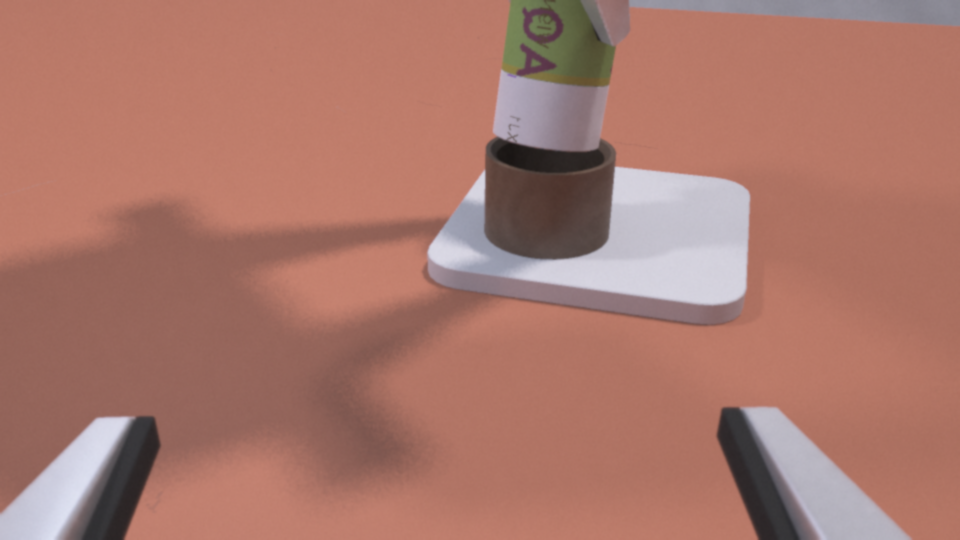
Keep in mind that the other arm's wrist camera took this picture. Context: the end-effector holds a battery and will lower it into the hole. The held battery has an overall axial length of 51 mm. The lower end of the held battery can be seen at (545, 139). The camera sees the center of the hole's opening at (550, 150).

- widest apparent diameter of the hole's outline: 108 px
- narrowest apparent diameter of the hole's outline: 39 px
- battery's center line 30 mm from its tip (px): (565, 12)
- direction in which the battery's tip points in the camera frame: [-0.13, 0.93, 0.34]
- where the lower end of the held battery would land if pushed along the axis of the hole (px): (545, 149)
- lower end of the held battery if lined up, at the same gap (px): (551, 140)
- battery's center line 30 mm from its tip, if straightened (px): (551, 14)

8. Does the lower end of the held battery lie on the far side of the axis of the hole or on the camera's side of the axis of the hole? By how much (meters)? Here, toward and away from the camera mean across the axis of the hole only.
0.000 m

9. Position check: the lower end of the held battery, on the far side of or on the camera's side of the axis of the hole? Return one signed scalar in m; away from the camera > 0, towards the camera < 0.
0.000

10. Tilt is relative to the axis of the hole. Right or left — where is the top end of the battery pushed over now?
It is pushed over to the right.

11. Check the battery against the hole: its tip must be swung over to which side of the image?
Right

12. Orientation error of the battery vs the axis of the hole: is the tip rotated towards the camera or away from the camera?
towards

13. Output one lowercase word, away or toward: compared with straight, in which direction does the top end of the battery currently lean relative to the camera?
away

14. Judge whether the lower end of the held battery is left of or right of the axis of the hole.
left
